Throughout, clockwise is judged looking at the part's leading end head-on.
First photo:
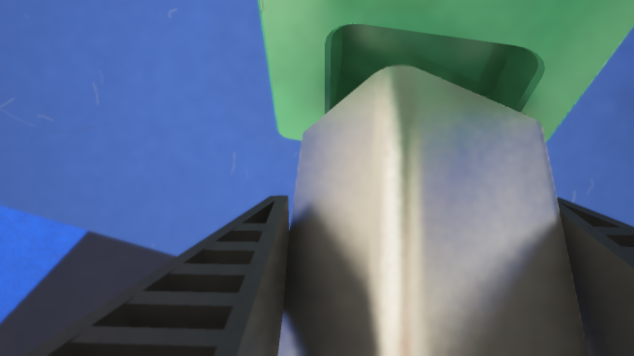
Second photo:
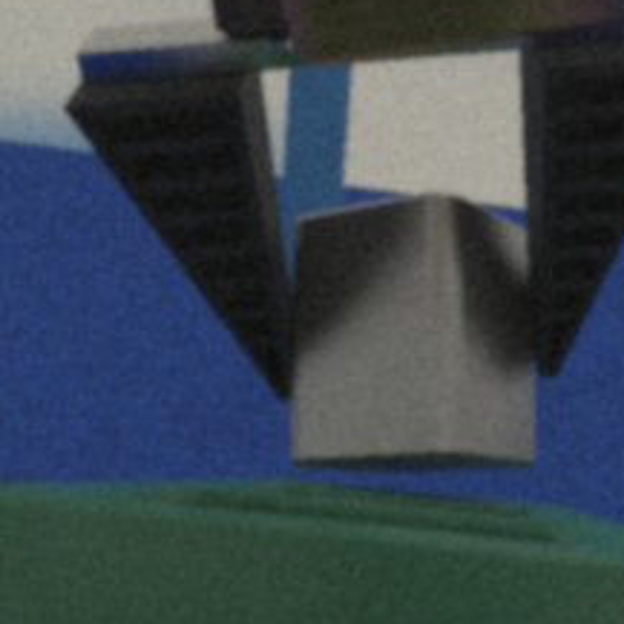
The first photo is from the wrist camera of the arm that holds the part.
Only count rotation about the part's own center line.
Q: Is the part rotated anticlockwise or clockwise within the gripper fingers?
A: anticlockwise
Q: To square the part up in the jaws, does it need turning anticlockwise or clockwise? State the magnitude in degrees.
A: 31° clockwise
